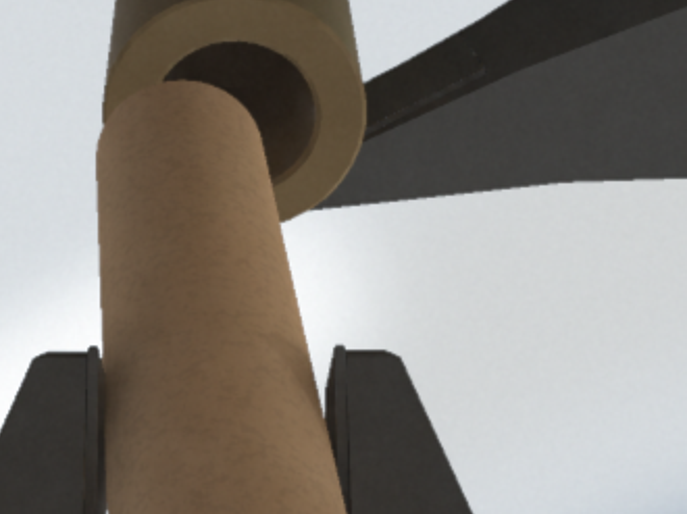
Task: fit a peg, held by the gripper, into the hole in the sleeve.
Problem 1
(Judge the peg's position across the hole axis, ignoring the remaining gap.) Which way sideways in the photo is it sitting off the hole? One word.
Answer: left
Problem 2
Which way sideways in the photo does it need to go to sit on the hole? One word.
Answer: right
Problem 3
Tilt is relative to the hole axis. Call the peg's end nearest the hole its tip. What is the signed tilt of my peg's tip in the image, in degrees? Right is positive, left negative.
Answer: -4°
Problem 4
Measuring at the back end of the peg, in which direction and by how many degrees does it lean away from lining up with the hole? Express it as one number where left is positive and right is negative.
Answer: -4°
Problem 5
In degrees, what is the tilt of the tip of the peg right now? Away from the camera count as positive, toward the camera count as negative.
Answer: +2°
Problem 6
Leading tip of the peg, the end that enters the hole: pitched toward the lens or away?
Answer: Away
